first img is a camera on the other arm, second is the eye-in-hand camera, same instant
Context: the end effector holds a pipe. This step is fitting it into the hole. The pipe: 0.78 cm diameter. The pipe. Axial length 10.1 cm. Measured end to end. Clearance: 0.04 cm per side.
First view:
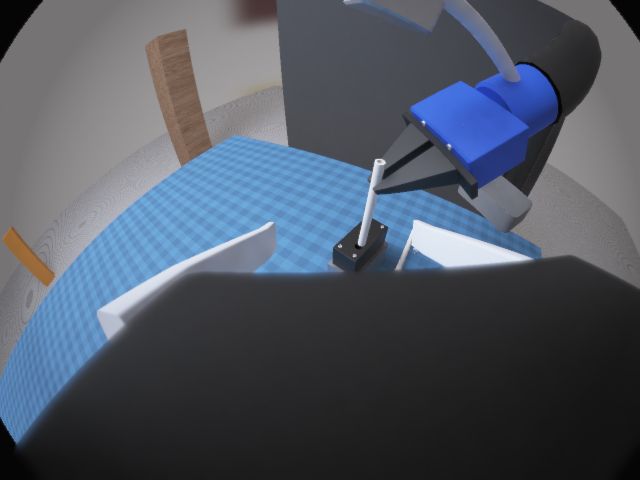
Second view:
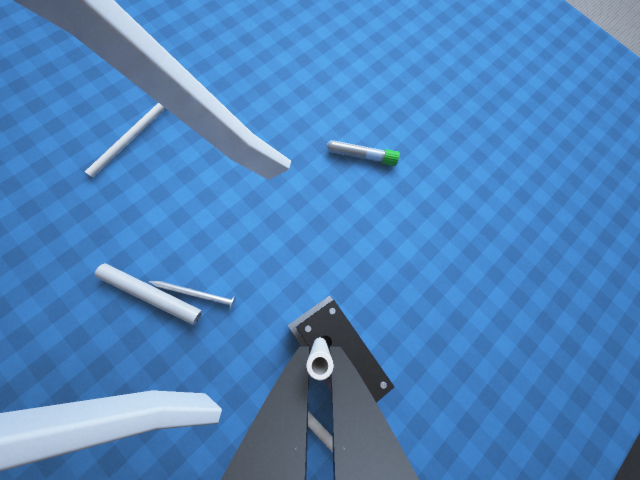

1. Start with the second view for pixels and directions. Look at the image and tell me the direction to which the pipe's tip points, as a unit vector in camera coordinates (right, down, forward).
[0.00, 0.27, 0.96]
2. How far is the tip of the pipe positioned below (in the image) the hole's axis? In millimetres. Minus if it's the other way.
+1
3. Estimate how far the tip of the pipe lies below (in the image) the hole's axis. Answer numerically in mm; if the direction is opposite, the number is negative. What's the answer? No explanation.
+1
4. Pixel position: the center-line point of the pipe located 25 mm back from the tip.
(319, 347)
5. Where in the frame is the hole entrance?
(325, 342)
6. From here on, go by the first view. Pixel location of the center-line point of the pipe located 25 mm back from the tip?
(365, 228)
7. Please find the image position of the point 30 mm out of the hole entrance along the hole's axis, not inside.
(361, 227)
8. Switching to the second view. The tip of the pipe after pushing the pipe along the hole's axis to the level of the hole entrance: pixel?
(318, 343)
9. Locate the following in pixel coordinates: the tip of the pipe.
(319, 344)
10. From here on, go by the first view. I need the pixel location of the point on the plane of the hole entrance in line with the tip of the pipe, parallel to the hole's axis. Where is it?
(360, 249)
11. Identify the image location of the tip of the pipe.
(361, 243)
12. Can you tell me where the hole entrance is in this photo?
(358, 246)
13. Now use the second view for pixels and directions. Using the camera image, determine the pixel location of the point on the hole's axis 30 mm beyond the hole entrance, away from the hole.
(331, 345)
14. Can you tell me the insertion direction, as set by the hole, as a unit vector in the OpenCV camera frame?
[-0.09, 0.27, 0.96]
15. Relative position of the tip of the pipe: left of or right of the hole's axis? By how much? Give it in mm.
5 mm left
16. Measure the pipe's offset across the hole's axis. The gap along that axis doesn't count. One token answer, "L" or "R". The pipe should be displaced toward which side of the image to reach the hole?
R
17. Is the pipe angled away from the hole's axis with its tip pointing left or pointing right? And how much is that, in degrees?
5° right
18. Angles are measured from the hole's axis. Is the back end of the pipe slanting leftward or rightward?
It slants leftward.
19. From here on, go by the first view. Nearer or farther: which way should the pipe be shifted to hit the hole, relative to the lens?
Farther
